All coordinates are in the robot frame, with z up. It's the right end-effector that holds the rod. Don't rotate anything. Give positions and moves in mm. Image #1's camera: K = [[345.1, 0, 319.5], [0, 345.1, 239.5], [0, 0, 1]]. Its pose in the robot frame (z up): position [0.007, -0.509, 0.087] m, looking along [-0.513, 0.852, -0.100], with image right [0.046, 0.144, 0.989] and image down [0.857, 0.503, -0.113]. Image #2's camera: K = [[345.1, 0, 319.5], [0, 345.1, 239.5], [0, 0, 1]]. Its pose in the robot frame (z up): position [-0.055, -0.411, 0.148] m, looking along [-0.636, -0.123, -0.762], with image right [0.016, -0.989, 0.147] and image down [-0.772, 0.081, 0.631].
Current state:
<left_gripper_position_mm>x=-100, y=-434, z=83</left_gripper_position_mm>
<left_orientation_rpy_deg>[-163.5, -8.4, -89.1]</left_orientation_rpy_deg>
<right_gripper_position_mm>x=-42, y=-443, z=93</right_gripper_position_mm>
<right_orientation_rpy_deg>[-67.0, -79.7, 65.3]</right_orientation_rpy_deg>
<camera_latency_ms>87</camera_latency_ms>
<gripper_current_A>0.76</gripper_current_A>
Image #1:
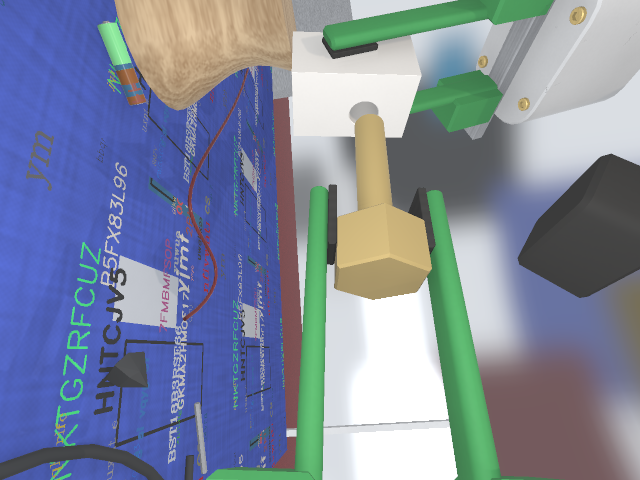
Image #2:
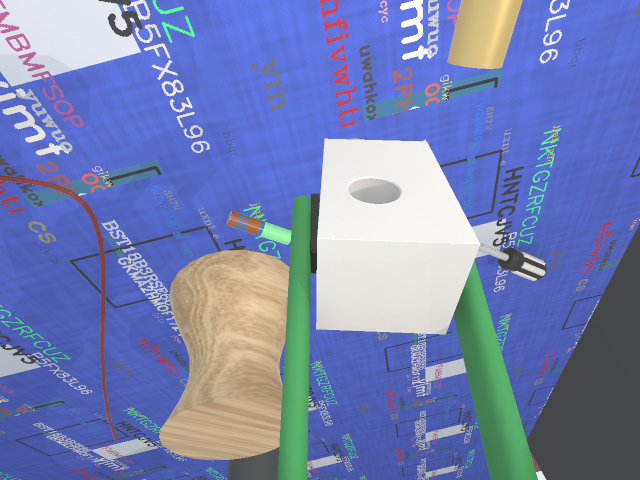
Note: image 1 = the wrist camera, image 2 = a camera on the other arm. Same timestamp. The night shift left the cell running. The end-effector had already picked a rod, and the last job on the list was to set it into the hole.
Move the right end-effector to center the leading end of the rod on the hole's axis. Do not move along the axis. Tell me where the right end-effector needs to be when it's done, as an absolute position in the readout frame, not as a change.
x=-42, y=-430, z=93
